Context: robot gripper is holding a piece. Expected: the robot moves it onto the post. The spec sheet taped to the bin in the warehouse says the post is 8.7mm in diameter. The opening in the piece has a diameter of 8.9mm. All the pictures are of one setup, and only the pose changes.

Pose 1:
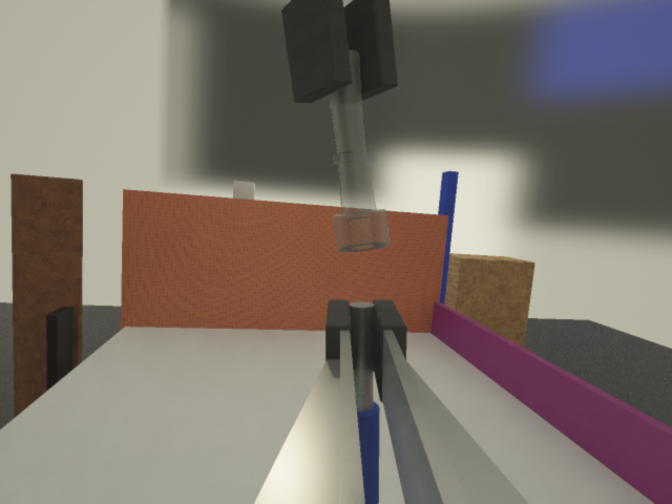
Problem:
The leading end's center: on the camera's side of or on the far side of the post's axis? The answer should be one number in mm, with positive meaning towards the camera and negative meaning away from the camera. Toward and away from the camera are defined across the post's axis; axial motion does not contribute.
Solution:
-8
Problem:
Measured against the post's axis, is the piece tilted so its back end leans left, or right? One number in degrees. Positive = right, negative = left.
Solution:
-7
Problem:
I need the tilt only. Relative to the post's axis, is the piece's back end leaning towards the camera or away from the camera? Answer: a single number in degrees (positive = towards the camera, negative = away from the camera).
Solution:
4
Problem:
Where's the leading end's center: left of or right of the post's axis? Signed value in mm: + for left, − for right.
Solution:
0
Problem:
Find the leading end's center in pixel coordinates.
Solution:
(363, 247)
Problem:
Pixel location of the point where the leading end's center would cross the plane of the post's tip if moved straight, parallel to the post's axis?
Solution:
(362, 299)

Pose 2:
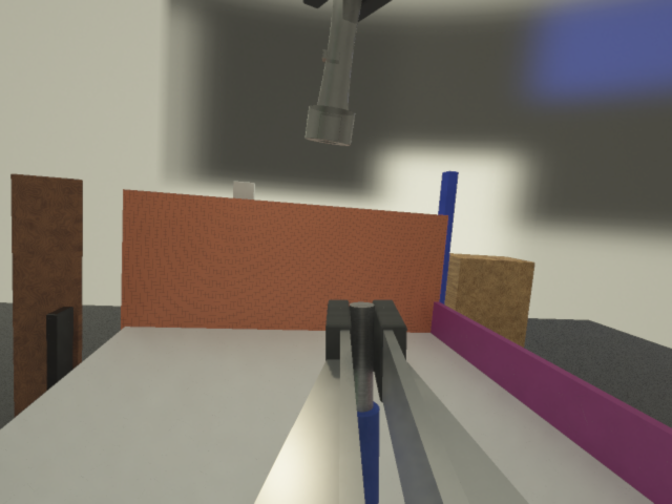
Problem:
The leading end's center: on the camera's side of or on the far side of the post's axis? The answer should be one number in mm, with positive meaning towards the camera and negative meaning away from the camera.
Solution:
-32
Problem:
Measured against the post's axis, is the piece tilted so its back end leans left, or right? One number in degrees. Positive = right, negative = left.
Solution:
9
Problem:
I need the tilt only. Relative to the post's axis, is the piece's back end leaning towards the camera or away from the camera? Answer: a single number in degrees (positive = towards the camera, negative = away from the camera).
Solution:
7
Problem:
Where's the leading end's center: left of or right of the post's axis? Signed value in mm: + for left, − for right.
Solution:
13
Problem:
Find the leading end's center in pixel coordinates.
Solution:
(327, 142)
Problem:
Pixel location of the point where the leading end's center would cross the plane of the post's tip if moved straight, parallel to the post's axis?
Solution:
(328, 288)
